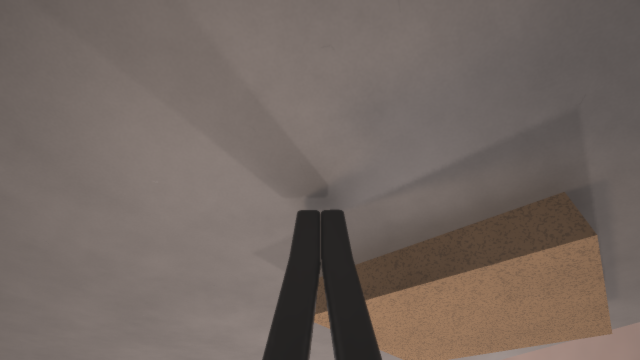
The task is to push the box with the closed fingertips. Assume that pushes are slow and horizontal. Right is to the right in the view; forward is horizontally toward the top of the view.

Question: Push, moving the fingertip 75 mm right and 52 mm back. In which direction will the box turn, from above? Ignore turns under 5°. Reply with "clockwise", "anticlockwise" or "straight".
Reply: clockwise

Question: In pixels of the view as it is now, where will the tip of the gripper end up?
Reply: [457, 272]
